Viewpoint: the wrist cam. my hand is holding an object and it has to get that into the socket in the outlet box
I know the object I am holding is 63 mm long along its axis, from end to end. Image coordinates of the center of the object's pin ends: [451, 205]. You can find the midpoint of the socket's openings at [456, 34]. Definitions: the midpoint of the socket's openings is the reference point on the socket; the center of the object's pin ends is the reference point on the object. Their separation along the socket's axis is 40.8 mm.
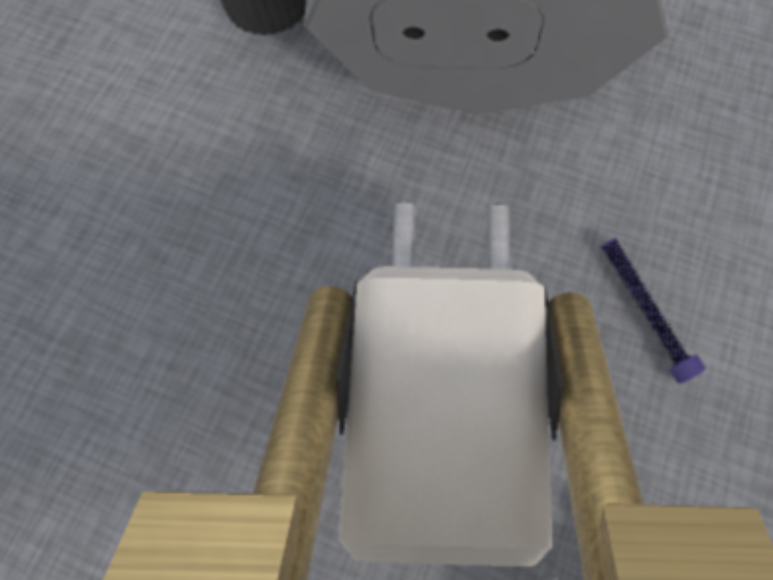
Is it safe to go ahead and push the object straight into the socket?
Yes. It's lined up and straight, so guide it straight in.
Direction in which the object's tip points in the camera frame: [0.02, -0.92, 0.40]
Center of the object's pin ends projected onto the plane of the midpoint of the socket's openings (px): [455, 34]
